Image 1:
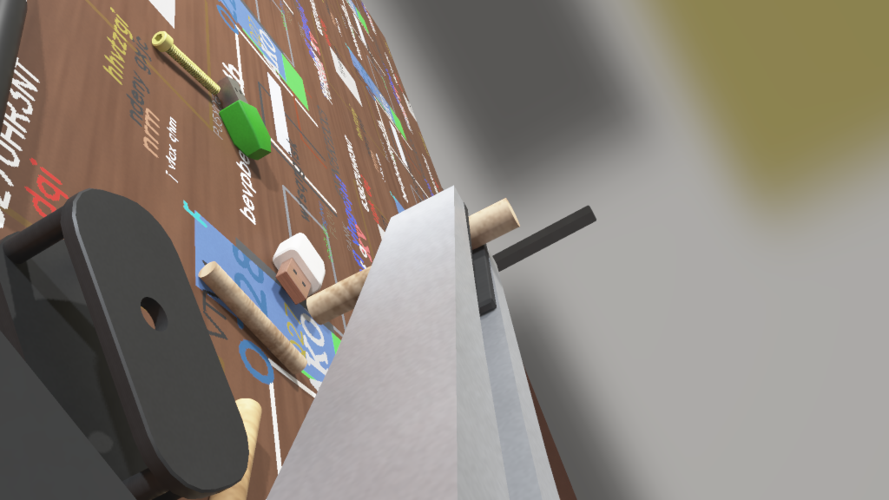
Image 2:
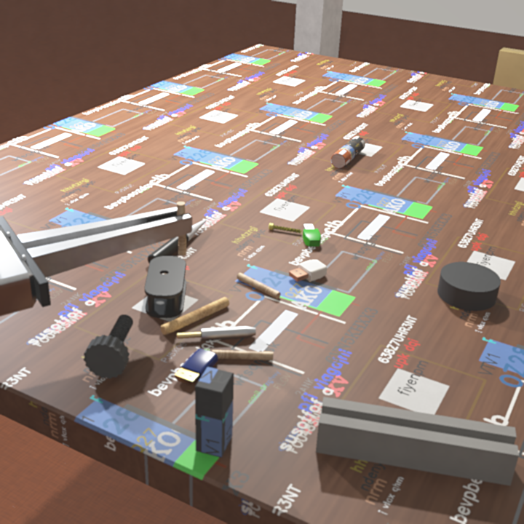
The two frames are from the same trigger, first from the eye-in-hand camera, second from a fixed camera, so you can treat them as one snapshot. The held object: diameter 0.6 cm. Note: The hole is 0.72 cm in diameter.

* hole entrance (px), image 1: (154, 314)
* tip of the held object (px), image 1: (315, 311)
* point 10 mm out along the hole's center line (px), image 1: (198, 289)
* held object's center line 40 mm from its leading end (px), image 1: (496, 220)
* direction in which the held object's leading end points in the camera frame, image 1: [-0.88, 0.44, 0.18]
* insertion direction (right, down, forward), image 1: [-0.87, 0.47, 0.16]
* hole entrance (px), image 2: (164, 272)
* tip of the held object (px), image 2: (182, 253)
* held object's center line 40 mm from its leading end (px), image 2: (180, 207)
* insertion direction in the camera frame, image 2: [-0.04, 0.87, 0.49]
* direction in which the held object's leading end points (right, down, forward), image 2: [-0.02, 0.85, 0.53]
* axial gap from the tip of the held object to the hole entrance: 22.9 mm
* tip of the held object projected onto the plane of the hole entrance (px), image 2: (183, 279)
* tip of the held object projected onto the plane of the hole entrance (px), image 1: (219, 362)
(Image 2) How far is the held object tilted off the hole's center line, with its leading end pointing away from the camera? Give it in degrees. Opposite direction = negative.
2
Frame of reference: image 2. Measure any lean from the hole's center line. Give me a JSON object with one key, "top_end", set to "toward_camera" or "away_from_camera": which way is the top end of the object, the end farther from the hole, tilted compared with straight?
{"top_end": "toward_camera"}
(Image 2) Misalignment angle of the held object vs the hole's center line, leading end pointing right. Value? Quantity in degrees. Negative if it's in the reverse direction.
1
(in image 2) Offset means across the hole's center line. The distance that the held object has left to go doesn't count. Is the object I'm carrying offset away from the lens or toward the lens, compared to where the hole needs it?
It's offset toward the lens.
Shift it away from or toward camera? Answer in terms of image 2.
Away
